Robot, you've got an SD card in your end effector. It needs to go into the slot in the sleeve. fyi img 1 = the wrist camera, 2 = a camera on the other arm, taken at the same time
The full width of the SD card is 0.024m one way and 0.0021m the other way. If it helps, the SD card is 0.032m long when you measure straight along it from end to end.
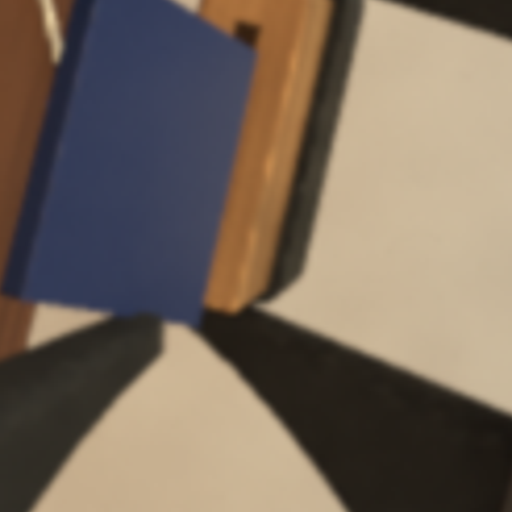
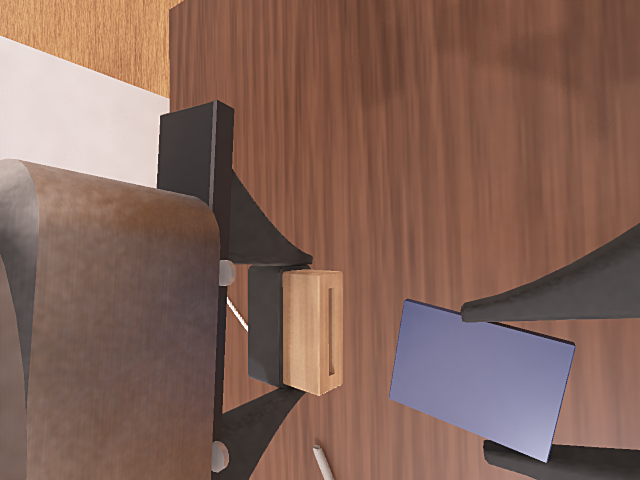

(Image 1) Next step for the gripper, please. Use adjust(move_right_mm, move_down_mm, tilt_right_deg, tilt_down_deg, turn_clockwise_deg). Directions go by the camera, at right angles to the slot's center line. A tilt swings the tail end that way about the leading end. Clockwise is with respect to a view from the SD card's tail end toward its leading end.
adjust(-5.8, -2.3, 7, 13, 5)
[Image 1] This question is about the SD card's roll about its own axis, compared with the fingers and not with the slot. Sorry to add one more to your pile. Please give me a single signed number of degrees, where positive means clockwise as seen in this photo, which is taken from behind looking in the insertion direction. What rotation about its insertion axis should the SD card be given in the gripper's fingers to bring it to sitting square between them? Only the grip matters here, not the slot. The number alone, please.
-5
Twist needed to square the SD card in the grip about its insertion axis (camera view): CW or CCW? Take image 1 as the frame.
CCW
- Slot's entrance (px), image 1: [220, 138]
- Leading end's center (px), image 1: [219, 184]
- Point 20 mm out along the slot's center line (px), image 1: [167, 153]
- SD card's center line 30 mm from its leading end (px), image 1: [66, 126]
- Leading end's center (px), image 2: [397, 348]
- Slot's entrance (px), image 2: [331, 331]
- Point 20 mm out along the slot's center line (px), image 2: [395, 343]
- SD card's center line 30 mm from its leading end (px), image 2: [548, 399]
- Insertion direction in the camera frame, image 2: [-0.77, 0.01, 0.64]
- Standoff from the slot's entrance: 23.8 mm
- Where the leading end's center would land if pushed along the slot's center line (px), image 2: [317, 332]
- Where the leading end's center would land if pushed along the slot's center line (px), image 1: [275, 162]
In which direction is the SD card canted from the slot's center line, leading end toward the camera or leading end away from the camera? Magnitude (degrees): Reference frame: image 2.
Toward, 13°
